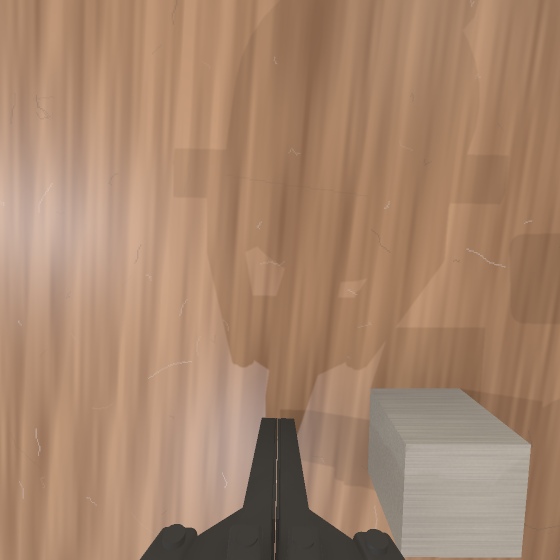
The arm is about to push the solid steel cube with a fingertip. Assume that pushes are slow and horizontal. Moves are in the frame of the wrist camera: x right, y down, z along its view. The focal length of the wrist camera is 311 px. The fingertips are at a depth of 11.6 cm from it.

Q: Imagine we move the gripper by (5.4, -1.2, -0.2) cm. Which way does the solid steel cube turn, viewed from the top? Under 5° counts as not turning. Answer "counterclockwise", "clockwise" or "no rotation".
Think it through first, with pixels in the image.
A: The push goes from (277, 442) to (423, 412).
In the image, it goes mostly right.
The center of mass is at (434, 460). Projected to the push's height, it's at (422, 443).
The push's line passes above the center of mass.
Pushing right, above the center of mass, turns it clockwise.
Answer: clockwise
